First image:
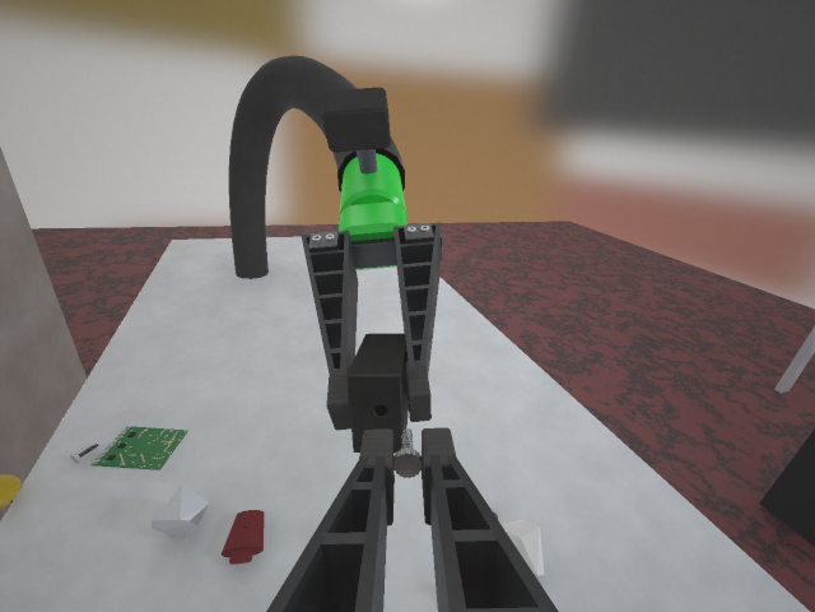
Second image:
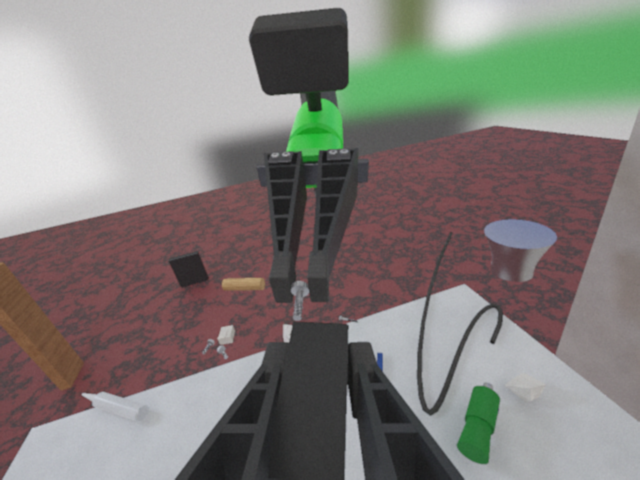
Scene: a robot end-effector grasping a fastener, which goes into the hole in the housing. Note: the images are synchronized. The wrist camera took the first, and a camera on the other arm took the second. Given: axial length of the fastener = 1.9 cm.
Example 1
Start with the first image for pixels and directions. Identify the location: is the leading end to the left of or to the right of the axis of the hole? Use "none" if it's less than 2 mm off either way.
right
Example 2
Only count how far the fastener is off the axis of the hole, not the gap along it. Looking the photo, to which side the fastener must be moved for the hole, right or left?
Left
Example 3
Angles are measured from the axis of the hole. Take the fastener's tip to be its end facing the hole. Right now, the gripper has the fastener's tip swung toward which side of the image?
Left
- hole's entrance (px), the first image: (380, 411)
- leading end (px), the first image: (407, 432)
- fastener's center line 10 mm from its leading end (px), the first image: (407, 448)
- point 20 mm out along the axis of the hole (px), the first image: (374, 440)
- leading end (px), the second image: (297, 318)
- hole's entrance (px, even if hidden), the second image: (318, 342)
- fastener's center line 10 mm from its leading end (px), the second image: (299, 301)
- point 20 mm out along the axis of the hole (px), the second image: (322, 305)
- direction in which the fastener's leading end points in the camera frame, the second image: [-0.04, 0.67, -0.75]
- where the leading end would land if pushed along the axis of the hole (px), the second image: (292, 343)
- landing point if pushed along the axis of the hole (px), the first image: (408, 414)
